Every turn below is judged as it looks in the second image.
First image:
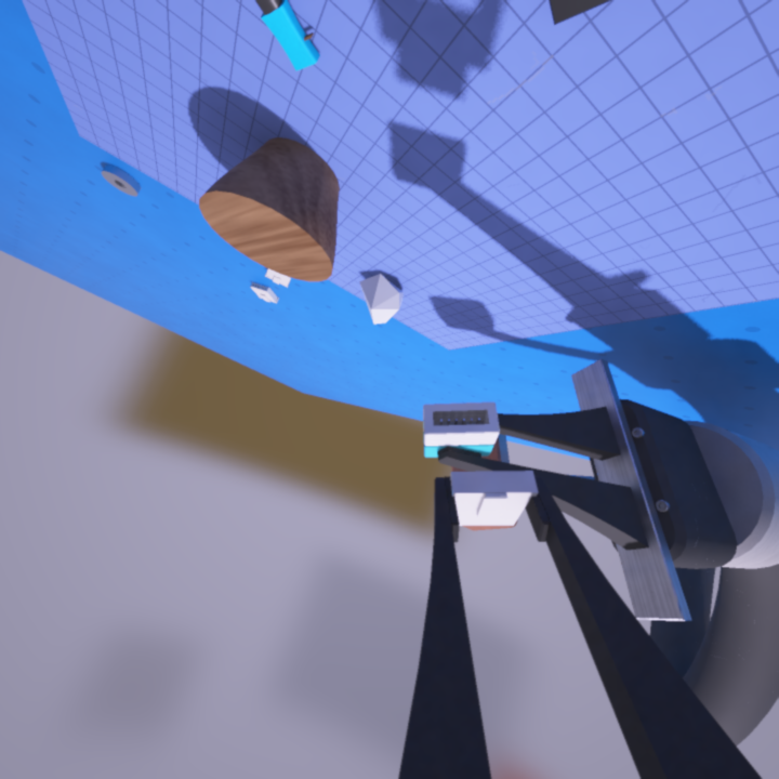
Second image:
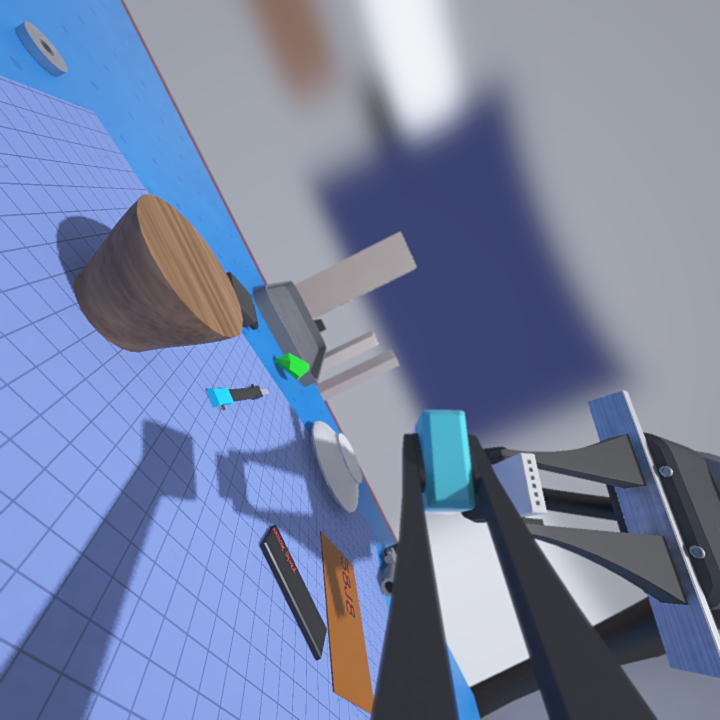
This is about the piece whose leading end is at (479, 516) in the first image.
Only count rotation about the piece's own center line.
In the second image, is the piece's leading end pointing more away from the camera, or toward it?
toward
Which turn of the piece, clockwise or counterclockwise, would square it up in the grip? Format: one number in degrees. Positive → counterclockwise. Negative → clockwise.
0.0
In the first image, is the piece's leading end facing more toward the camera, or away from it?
away
